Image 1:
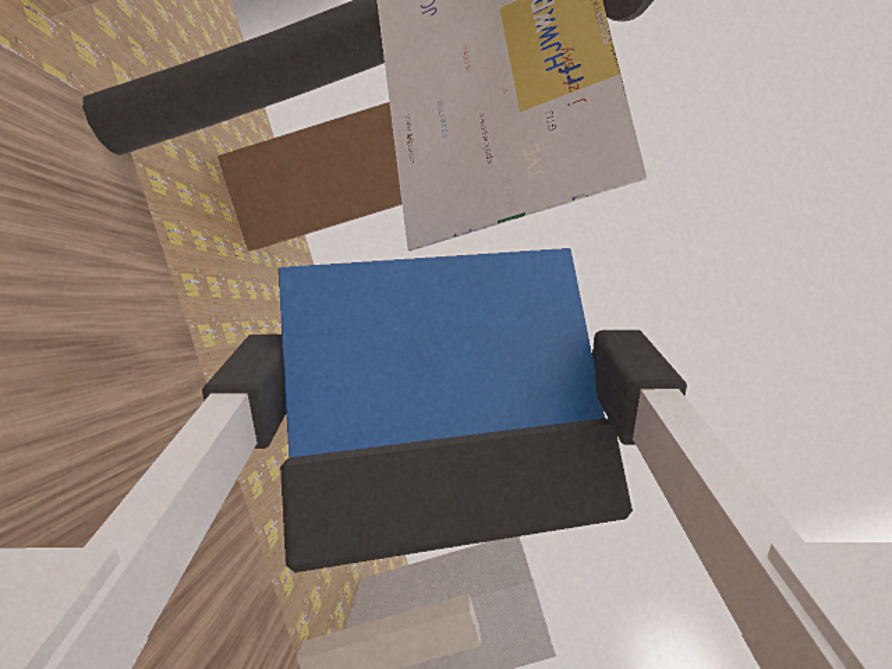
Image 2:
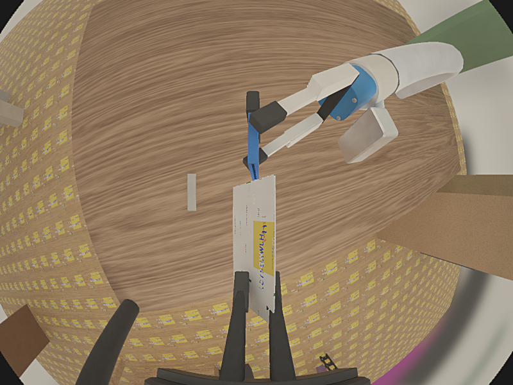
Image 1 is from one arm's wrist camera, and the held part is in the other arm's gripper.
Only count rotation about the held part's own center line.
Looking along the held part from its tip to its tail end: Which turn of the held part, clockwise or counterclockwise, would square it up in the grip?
Clockwise

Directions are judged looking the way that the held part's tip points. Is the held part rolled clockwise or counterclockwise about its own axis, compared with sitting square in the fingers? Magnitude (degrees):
Clockwise, 30°

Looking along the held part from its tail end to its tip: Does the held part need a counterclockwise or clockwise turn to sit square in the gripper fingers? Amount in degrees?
Counterclockwise, 30°
